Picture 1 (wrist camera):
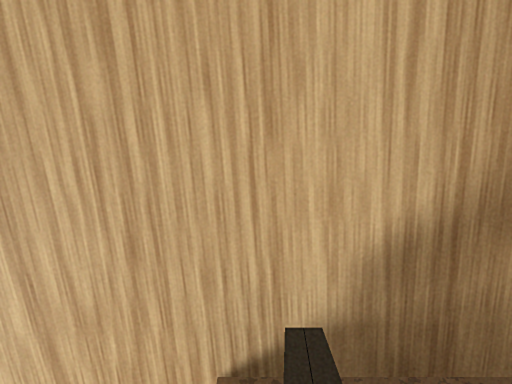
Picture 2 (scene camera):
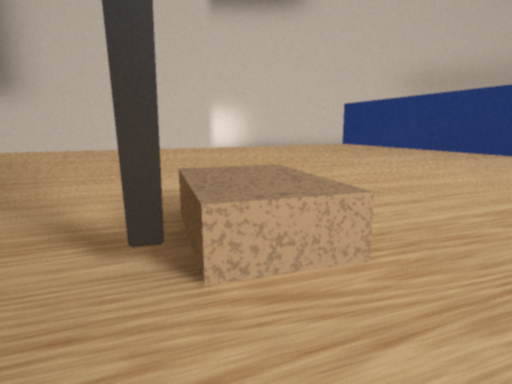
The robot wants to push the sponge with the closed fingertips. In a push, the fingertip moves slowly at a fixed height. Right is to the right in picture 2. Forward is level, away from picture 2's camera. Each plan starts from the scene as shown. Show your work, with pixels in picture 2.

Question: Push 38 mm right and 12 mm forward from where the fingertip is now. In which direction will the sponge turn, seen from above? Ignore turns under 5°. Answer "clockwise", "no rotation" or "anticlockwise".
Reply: Center of mass: (253, 205)
Path: (146, 243) to (247, 232)
Looking along the push, its line passes 29 mm right of the center of mass.
Pushing on the right turns it counterclockwise.
Answer: anticlockwise

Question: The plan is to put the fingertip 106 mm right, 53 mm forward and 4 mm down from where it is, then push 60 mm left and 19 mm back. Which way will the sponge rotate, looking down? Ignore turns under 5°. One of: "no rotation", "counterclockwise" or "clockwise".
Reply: Center of mass: (253, 205)
Path: (375, 214) to (265, 224)
Looking along the push, its line passes 10 mm left of the center of mass.
Pushing on the left turns it clockwise.
Answer: clockwise

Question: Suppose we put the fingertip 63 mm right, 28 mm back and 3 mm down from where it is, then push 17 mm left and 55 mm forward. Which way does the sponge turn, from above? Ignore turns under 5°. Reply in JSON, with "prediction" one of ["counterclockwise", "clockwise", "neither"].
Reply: Center of mass: (253, 205)
Path: (327, 284) to (265, 228)
The line of the push goes through the center of mass.
That leaves almost no lever to turn it.
Answer: {"prediction": "neither"}
